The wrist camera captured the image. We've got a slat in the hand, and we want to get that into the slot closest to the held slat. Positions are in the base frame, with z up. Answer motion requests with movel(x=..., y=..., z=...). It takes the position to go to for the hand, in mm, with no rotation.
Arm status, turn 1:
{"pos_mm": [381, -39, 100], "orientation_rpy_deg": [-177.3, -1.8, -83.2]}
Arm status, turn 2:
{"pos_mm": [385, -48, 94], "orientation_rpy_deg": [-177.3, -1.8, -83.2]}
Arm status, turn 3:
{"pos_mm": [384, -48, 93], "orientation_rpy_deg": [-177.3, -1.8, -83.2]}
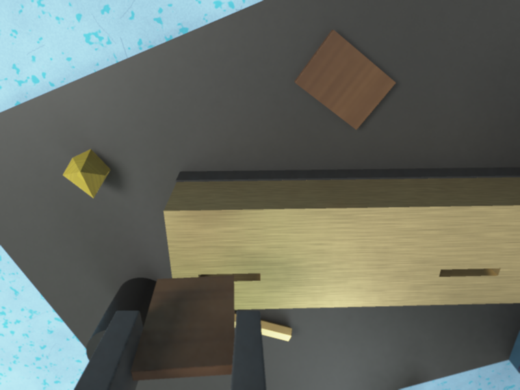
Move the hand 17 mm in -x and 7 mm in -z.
movel(x=367, y=-48, z=86)
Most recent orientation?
[-177.3, -1.8, -83.2]
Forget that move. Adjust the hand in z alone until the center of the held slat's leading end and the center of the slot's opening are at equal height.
movel(x=384, y=-48, z=68)
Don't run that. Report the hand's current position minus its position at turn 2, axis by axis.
[-1, 0, -1]
